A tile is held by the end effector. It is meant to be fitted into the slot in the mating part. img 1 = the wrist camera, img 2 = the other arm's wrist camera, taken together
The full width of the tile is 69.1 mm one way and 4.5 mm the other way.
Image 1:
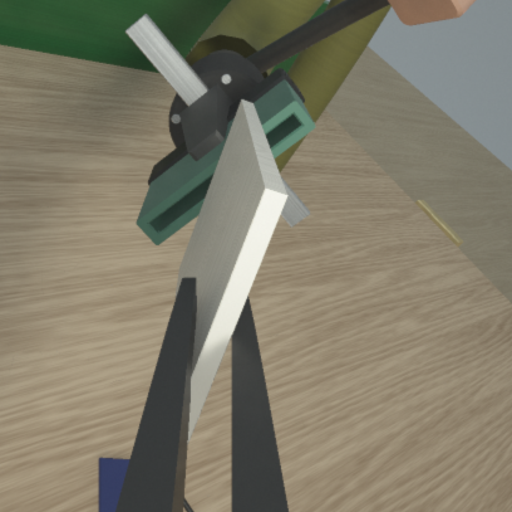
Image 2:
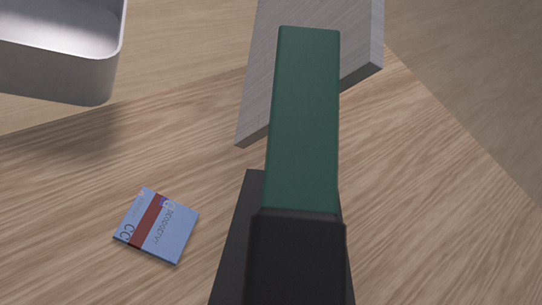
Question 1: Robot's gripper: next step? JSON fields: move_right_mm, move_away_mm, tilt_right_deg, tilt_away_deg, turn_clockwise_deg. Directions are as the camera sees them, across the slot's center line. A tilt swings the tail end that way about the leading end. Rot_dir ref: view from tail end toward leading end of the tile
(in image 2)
{"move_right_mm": 0.5, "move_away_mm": -4.2, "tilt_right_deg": -2, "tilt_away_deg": 3, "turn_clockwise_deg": 31}
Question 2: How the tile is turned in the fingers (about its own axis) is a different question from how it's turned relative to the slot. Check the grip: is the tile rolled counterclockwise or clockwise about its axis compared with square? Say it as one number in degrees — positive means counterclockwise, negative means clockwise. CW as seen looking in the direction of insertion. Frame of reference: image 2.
-20
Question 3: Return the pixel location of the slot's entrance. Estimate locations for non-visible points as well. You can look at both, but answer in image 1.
(223, 176)
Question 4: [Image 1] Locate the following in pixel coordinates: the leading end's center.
(215, 188)
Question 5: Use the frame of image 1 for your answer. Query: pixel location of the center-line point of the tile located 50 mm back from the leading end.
(214, 246)
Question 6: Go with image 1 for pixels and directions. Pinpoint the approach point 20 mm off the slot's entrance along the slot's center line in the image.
(222, 197)
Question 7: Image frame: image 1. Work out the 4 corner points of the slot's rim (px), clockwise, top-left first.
(148, 224), (293, 114), (302, 125), (158, 234)
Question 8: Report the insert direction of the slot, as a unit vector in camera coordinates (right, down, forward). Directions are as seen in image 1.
[0.00, -0.27, 0.96]
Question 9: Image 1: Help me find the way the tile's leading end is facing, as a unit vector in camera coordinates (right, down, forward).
[-0.02, -0.21, 0.98]
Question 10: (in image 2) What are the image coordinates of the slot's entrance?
(294, 122)
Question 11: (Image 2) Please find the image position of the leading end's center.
(292, 115)
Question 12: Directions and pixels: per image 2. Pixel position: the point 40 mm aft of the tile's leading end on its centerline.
(304, 13)
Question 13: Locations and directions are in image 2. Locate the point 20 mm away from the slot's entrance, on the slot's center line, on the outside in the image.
(297, 67)
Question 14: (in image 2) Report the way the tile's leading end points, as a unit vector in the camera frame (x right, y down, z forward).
[-0.12, 0.91, -0.39]
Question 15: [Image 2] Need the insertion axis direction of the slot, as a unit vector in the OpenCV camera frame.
[-0.08, 0.89, -0.44]
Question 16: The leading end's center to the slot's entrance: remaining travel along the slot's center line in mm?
5.0 mm
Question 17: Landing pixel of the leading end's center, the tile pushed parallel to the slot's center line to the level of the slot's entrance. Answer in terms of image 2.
(291, 129)
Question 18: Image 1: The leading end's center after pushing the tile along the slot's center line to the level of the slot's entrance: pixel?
(215, 183)
